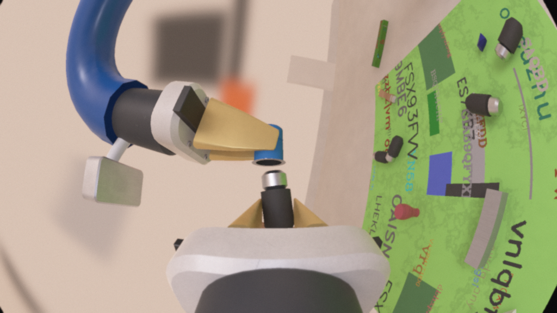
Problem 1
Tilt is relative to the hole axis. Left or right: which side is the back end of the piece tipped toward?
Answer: Right

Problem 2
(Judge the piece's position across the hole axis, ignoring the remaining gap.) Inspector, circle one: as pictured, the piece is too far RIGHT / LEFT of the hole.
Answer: Right
